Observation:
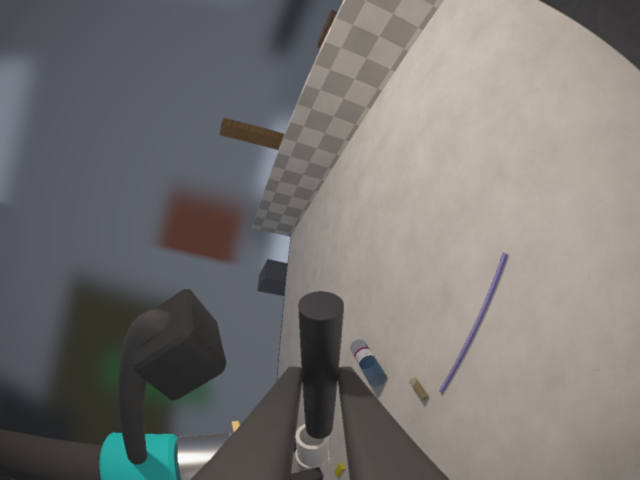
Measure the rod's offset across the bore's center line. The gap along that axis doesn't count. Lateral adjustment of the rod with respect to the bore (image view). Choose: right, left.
Left

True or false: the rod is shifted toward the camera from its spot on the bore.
True

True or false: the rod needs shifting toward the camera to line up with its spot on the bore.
False

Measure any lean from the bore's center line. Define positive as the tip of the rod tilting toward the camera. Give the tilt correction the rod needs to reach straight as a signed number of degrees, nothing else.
7

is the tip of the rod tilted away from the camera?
yes
